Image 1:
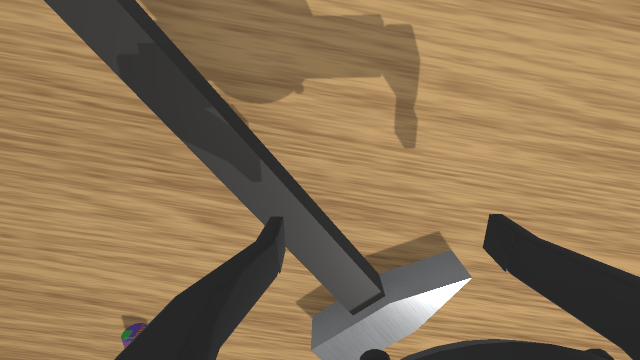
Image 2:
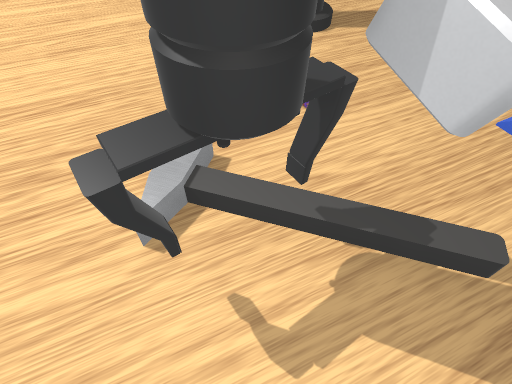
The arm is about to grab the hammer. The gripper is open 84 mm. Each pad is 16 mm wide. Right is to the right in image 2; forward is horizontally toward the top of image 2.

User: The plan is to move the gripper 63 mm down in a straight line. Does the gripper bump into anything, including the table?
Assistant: Yes
